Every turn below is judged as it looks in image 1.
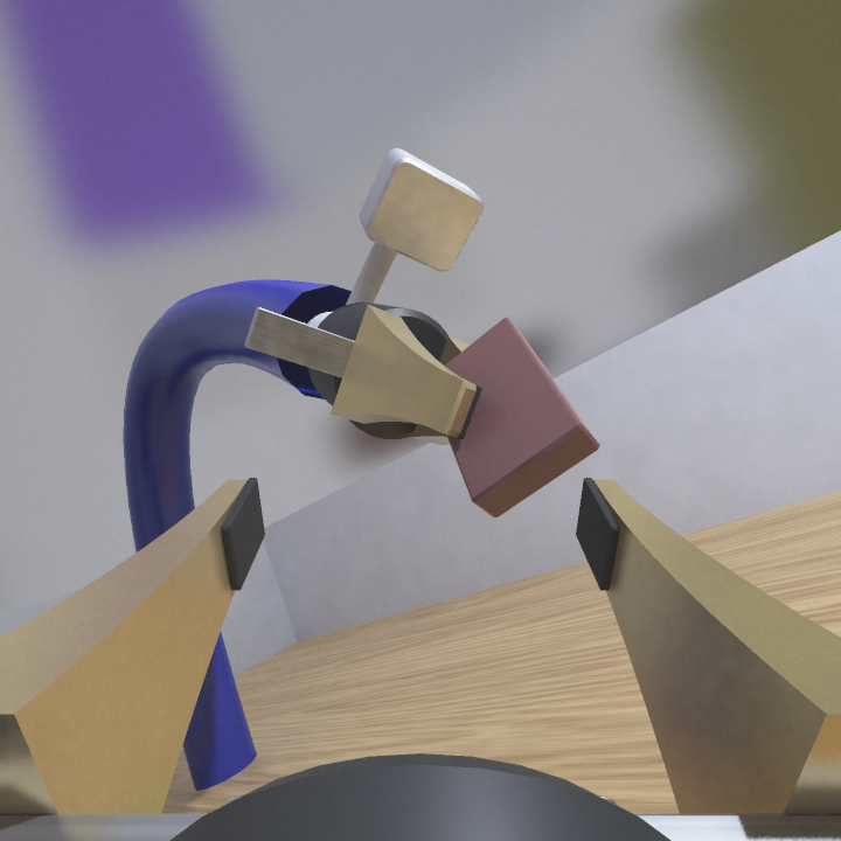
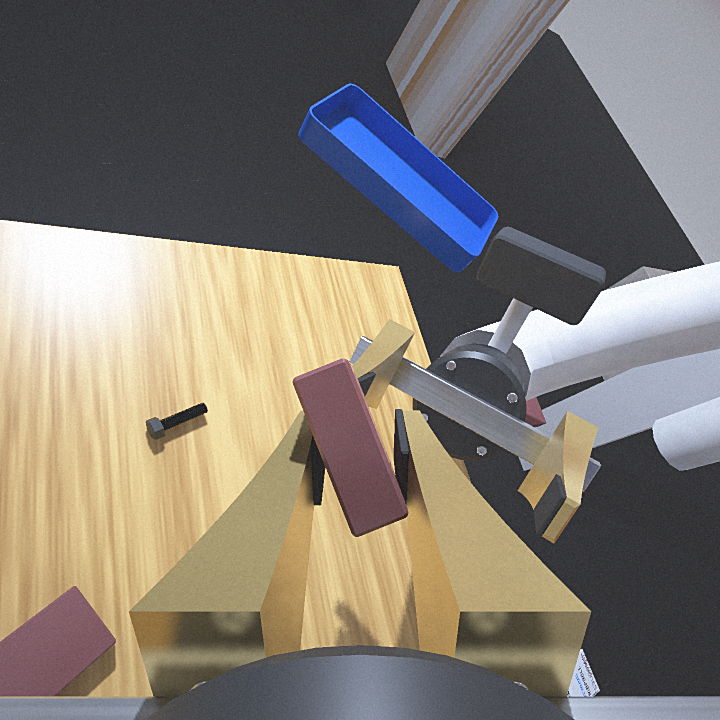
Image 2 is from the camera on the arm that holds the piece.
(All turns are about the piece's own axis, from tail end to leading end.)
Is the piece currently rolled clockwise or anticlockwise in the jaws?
clockwise
